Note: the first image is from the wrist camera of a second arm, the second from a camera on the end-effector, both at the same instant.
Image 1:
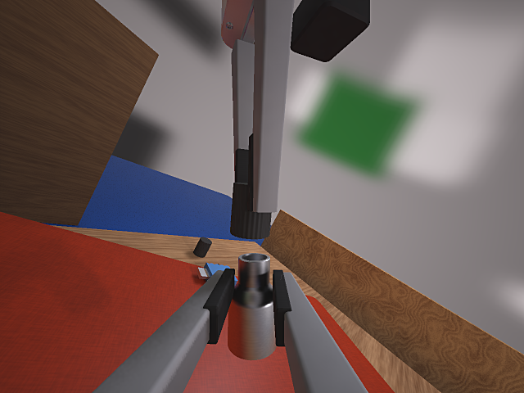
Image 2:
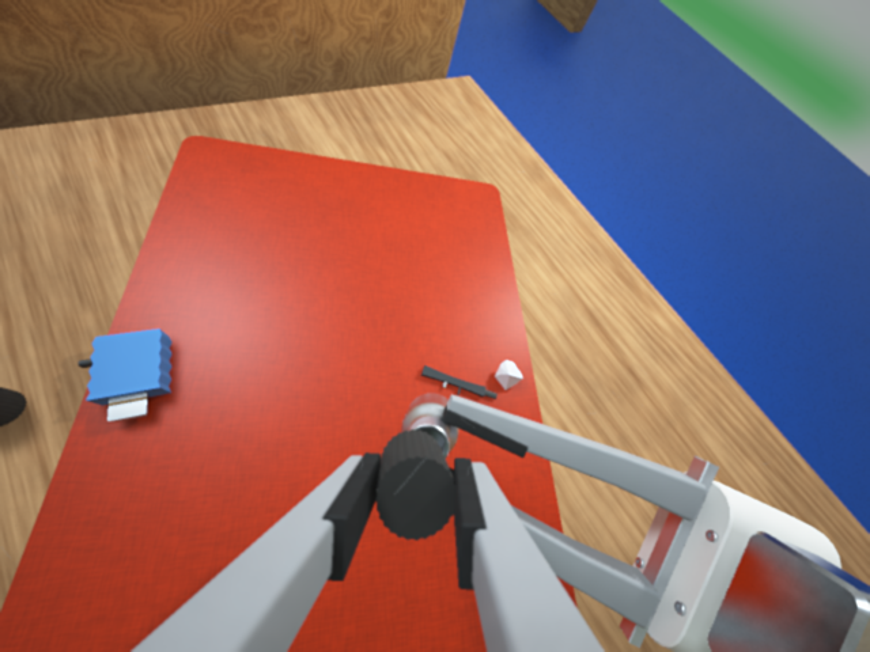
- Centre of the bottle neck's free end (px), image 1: (254, 256)
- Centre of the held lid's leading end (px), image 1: (249, 233)
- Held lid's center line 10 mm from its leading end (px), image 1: (251, 217)
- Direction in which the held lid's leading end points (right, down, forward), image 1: [-0.09, 0.99, 0.10]
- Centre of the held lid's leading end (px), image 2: (412, 461)
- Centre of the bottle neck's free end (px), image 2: (427, 446)
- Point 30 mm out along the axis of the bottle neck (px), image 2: (423, 475)
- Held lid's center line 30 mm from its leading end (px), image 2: (417, 497)
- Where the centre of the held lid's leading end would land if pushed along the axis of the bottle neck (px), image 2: (415, 449)
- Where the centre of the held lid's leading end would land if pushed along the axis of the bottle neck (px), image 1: (249, 254)
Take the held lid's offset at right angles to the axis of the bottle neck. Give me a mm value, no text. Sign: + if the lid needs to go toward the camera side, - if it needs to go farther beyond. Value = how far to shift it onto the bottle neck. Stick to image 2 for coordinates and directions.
2.1
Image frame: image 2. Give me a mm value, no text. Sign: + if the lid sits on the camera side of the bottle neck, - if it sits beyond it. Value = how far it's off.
-2.1
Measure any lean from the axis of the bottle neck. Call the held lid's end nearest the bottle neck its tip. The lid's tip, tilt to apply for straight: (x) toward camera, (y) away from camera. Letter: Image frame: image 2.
x
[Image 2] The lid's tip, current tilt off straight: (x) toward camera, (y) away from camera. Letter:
y
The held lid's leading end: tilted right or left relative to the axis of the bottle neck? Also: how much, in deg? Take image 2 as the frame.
Left, 7.8 degrees
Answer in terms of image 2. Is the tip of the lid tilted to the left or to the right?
The tip is tilted to the left.
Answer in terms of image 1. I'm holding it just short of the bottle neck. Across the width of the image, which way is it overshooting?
To the left.
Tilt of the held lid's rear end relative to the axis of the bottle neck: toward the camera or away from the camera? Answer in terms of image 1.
Toward
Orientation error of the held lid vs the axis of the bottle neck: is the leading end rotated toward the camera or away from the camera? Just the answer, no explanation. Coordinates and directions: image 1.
Away
